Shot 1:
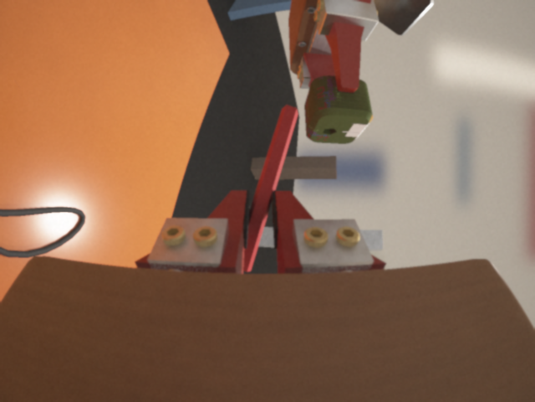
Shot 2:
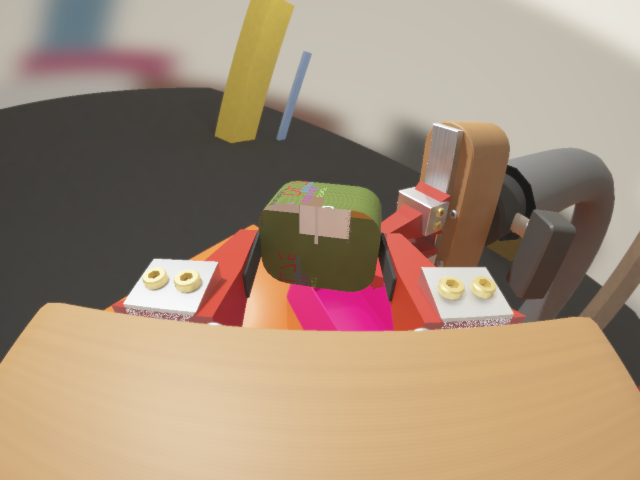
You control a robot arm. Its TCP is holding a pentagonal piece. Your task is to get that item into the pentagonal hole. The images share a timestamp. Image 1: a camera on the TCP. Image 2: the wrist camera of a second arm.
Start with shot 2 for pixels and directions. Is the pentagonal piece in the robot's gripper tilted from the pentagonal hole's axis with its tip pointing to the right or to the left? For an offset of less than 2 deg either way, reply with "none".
none
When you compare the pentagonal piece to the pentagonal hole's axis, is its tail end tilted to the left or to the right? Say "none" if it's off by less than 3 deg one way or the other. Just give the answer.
none
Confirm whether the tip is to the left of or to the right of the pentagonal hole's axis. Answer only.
Right
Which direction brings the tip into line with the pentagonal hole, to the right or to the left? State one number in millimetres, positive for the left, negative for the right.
22.7
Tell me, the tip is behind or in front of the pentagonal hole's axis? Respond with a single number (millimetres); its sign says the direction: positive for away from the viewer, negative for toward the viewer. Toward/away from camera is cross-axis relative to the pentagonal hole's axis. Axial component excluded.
20.3
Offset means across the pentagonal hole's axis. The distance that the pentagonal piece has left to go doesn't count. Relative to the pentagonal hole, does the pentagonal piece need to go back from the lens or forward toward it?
Forward toward the lens, 20.3 mm.
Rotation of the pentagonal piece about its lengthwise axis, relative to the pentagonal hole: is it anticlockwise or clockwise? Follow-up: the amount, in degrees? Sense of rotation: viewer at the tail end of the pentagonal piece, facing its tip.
Clockwise, 22 deg
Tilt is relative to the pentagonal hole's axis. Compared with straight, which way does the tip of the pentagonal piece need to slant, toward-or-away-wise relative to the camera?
Away from the camera
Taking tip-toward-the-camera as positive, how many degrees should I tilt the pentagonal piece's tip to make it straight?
-17 degrees
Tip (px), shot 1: (290, 109)
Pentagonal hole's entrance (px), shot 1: (329, 131)
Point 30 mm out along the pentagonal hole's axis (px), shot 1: (333, 190)
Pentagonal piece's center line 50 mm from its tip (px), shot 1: (253, 228)
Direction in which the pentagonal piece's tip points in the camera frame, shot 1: [0.29, -0.95, 0.15]
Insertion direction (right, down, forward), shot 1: [0.00, -0.99, 0.17]
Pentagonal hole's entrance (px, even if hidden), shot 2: (325, 229)
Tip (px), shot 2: (376, 282)
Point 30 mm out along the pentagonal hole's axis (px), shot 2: (337, 196)
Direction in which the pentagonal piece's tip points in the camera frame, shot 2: [-0.16, 0.27, -0.95]
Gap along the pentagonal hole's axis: 1.1 mm
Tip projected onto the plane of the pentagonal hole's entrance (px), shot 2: (376, 283)
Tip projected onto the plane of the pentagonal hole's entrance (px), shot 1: (290, 107)
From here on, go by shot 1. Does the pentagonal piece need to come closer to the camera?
No.
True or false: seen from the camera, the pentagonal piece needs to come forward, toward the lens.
False
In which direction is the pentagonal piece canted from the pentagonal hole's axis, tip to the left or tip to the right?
Right
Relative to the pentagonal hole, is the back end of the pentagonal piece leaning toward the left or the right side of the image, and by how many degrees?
Toward the left side, 16 degrees
